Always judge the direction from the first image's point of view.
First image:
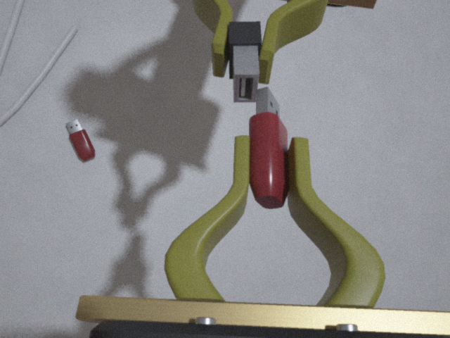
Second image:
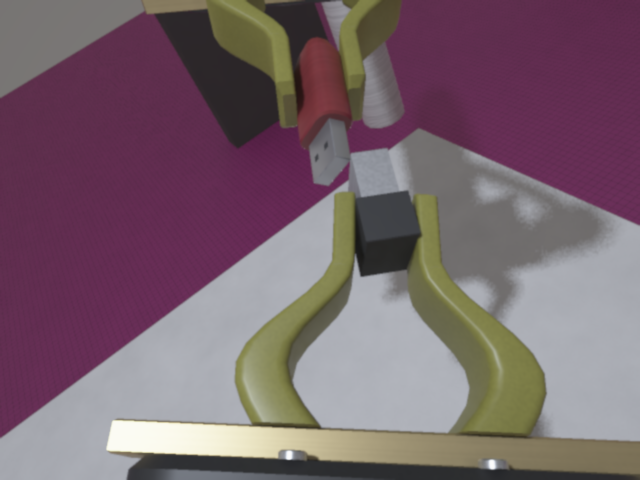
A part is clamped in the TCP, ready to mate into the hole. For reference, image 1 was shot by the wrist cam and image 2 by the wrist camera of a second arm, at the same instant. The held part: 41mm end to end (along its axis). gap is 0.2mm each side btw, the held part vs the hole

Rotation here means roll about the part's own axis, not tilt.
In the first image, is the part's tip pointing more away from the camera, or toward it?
away
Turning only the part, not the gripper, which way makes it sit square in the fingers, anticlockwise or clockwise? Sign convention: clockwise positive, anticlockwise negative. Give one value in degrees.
27
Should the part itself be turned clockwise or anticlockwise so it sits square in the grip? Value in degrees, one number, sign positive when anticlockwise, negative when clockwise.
-27
